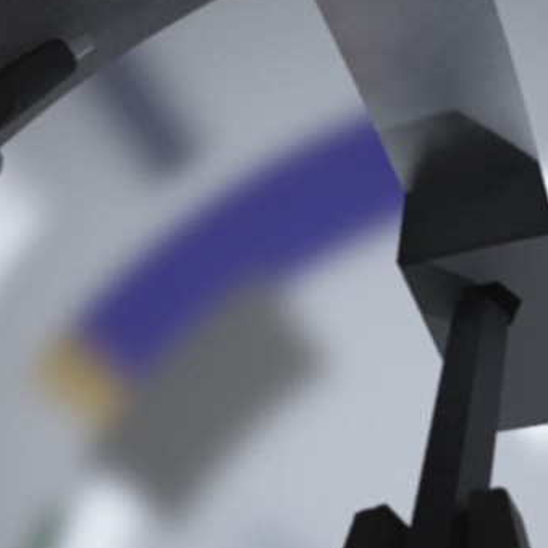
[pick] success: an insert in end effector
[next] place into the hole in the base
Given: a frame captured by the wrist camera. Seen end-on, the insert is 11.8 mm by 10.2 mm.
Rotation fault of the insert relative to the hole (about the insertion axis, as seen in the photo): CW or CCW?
CCW
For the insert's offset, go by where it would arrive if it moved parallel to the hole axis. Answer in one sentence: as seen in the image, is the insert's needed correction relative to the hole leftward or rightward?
Its needed correction is rightward.
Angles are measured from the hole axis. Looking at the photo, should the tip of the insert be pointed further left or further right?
It should be pointed further left.
